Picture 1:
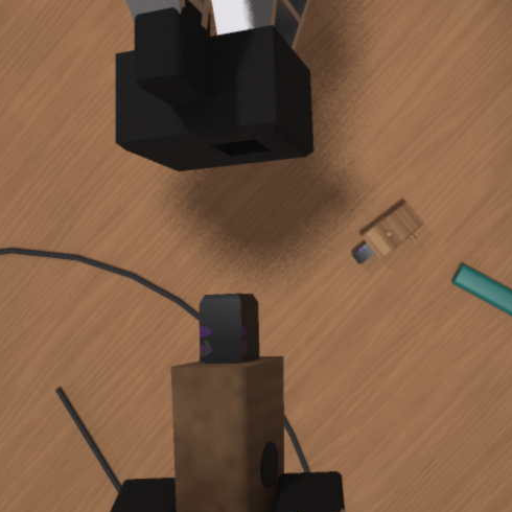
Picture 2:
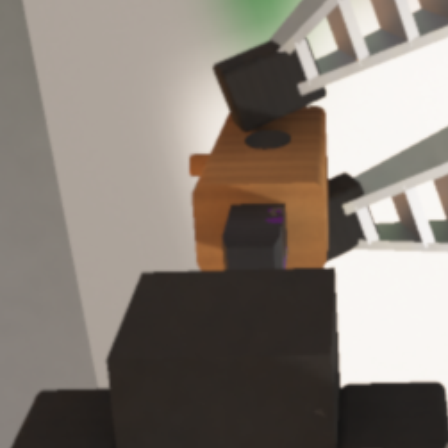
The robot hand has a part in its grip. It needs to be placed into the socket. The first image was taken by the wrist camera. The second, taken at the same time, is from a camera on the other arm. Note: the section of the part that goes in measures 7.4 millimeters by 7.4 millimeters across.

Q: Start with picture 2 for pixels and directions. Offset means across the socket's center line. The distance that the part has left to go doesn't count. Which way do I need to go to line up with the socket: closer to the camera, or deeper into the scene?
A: Closer to the camera.

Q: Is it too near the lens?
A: No

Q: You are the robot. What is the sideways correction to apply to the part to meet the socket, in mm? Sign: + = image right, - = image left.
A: +3 mm

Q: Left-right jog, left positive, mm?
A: -3 mm

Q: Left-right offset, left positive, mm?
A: 3 mm
